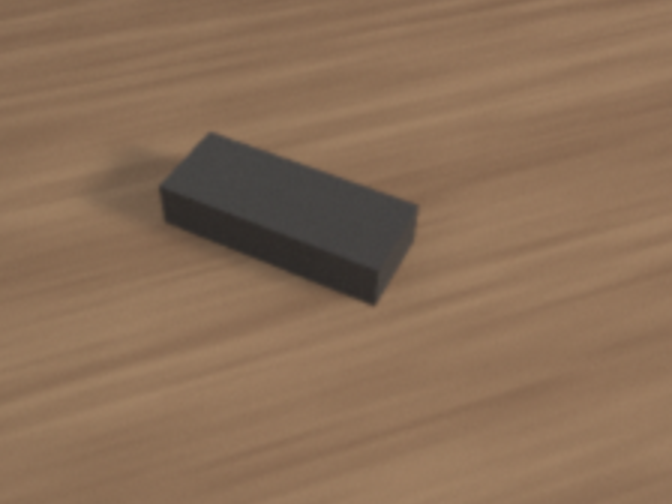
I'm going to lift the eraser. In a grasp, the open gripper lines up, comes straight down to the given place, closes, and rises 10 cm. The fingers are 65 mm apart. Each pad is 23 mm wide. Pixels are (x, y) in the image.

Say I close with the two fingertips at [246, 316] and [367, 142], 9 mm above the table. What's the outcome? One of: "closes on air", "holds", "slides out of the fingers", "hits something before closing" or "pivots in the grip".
holds
